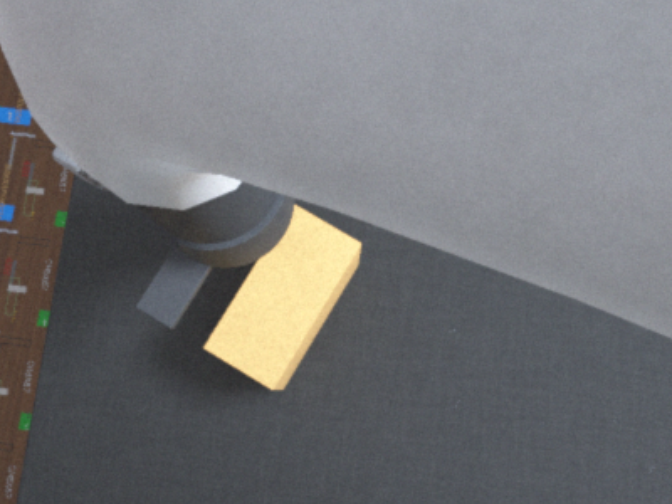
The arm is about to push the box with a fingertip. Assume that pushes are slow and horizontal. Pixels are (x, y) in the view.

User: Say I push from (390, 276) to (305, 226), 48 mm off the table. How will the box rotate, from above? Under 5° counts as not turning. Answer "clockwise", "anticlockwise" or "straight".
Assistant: anticlockwise
